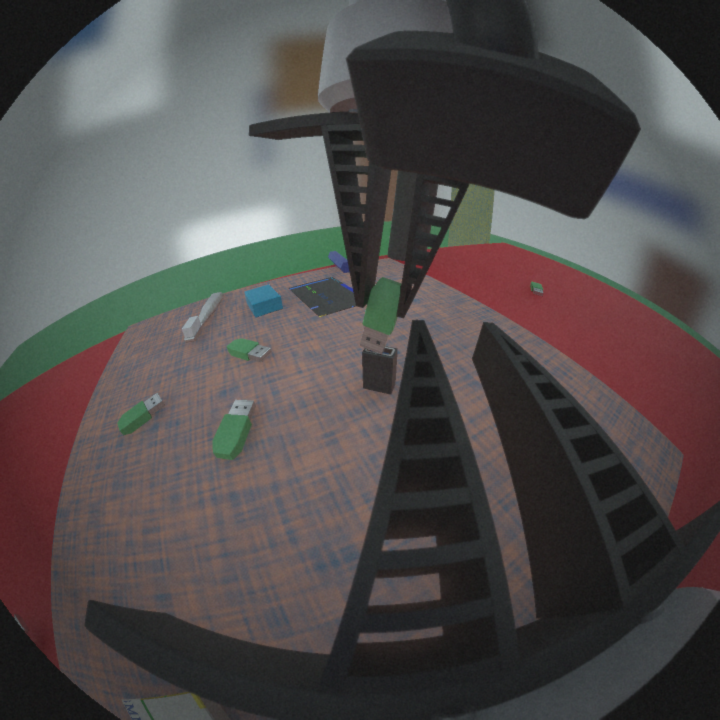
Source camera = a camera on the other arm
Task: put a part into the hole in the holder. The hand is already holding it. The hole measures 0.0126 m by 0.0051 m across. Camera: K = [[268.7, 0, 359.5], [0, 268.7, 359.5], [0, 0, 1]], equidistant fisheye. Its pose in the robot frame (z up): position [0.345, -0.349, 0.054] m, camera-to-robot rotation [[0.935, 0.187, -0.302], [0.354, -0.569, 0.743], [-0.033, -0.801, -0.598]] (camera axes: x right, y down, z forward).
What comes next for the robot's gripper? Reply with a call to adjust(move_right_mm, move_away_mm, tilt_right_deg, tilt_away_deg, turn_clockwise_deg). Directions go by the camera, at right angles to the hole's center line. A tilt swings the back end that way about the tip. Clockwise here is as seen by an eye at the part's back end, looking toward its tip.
adjust(4.1, 1.1, -14, -3, 0)
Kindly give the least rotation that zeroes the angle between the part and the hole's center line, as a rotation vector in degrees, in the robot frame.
[7, -13, 0]
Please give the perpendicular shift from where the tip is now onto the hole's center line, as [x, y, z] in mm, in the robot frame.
[3.6, 2.3, 0.0]
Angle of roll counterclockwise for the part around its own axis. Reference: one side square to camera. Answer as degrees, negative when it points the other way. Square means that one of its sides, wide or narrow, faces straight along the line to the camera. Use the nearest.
-10
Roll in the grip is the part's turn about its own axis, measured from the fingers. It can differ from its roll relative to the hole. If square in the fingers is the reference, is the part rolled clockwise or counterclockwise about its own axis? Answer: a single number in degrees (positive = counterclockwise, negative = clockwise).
0
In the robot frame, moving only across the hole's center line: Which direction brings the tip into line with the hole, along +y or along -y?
+y
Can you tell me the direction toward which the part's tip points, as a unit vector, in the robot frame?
[-0.22, -0.13, -0.97]
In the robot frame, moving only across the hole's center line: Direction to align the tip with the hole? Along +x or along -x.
+x
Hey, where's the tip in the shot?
(371, 348)
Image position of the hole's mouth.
(379, 349)
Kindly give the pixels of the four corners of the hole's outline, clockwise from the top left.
(369, 345), (393, 349), (390, 355), (366, 350)
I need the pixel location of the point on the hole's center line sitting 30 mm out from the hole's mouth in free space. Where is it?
(380, 295)
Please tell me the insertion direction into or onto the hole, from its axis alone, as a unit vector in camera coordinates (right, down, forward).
[0.03, 0.80, 0.60]
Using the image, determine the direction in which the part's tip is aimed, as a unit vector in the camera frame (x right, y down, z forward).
[-0.22, 0.81, 0.55]
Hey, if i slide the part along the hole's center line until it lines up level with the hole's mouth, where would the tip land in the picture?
(371, 351)
